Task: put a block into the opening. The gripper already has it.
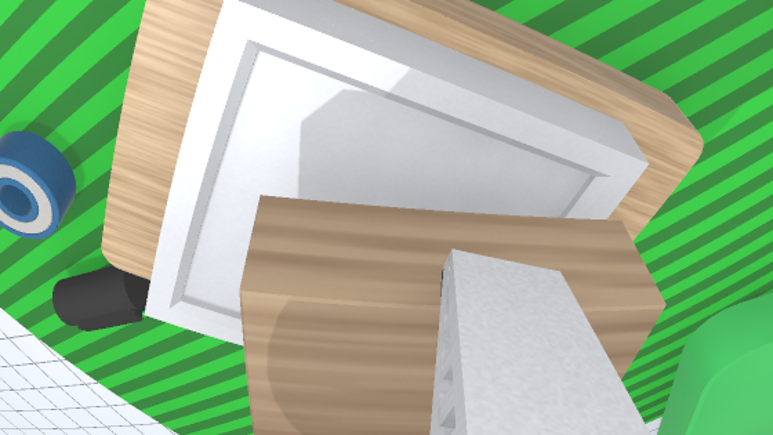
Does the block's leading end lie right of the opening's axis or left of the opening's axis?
Right
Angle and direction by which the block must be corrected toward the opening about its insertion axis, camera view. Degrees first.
16° clockwise
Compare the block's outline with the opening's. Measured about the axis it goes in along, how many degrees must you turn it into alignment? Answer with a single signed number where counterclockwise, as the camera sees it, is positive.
-16 degrees
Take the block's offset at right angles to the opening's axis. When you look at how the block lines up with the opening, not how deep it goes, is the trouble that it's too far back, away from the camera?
Yes
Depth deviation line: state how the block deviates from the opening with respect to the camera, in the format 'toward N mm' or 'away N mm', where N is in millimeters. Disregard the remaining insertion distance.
away 9 mm
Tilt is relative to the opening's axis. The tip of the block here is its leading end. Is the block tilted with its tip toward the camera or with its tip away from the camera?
It's tilted 2° with its tip away from the camera.
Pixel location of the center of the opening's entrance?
(369, 255)
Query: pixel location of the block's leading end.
(422, 331)
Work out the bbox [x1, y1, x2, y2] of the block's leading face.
[260, 193, 620, 412]
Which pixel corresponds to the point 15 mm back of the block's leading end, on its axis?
(430, 398)
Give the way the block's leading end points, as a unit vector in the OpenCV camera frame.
[-0.11, -0.49, 0.87]
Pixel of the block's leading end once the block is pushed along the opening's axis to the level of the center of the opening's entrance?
(418, 287)
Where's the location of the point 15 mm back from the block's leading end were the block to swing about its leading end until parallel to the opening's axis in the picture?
(429, 399)
